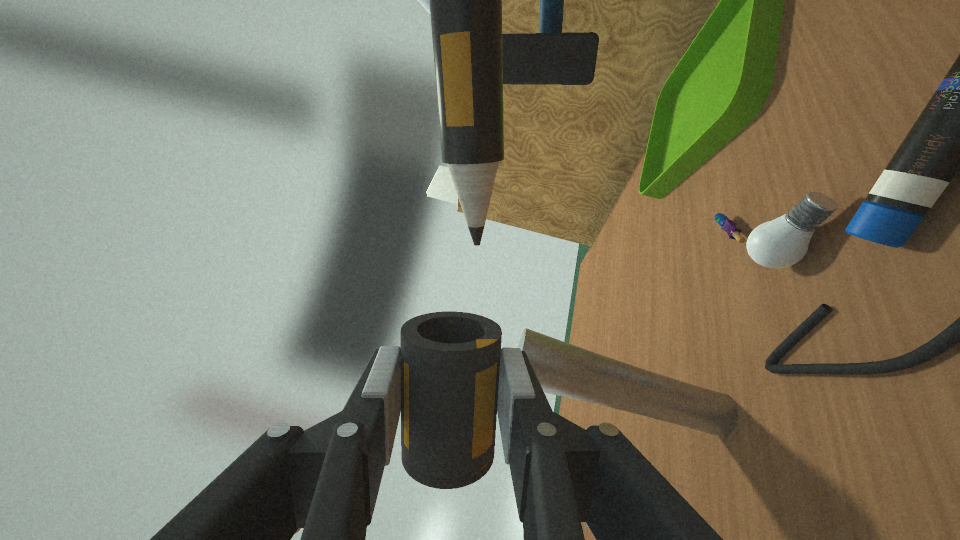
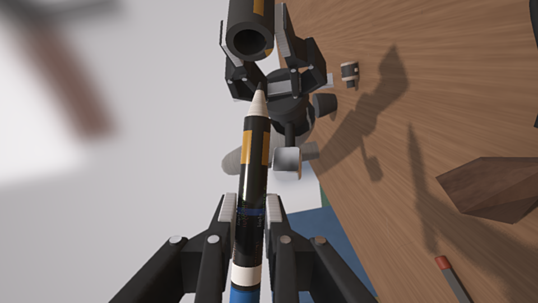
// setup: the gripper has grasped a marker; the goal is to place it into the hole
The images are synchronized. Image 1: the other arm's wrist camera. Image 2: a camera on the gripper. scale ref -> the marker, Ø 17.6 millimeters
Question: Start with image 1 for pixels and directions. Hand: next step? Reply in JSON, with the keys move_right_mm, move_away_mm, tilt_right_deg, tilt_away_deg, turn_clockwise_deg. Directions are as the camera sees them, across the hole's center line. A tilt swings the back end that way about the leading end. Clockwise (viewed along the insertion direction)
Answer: {"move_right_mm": -7.2, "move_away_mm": 4.4, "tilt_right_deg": 5, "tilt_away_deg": 10, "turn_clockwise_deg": 0}
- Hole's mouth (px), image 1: [451, 328]
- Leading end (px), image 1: [477, 244]
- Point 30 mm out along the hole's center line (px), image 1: [454, 241]
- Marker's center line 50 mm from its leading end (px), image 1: [468, 61]
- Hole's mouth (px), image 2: [250, 43]
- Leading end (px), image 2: [260, 82]
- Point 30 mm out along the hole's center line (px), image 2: [247, 79]
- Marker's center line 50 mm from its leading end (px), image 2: [255, 157]
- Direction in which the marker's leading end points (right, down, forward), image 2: [0.06, -0.99, 0.13]
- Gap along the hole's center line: 30.0 mm
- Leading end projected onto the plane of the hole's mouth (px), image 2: [261, 46]
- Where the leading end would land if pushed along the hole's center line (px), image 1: [473, 334]

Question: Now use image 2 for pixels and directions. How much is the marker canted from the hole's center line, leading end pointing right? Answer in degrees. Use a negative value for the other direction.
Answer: 2

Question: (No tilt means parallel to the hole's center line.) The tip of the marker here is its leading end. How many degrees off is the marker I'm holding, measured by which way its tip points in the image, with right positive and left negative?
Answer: 2°

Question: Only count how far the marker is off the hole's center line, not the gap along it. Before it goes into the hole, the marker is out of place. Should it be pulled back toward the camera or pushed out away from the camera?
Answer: Pulled back
